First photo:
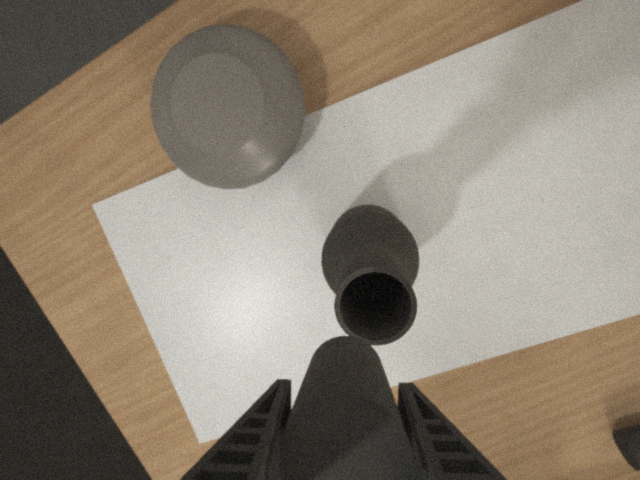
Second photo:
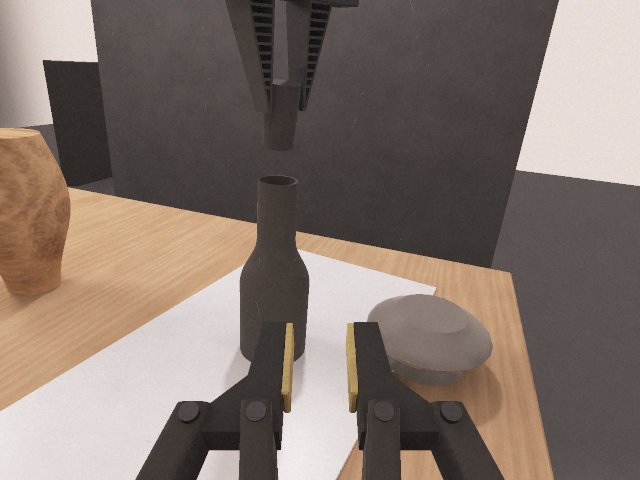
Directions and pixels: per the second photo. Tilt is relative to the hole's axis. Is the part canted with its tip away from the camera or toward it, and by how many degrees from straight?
Tip away from the camera, 6.1°

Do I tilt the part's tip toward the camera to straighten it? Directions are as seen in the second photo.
Yes.

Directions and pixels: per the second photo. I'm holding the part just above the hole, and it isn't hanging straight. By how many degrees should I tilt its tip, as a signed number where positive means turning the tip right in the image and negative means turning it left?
2.5°

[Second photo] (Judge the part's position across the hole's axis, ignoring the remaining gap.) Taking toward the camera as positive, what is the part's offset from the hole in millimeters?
-16.6 mm

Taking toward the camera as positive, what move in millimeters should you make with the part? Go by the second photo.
16.6 mm

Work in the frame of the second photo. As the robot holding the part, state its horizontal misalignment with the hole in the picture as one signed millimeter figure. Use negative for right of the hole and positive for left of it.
+1.1 mm

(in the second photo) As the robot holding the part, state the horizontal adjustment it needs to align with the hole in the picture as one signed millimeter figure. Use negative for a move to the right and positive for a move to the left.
-1.1 mm

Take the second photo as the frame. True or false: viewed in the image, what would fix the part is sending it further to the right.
True
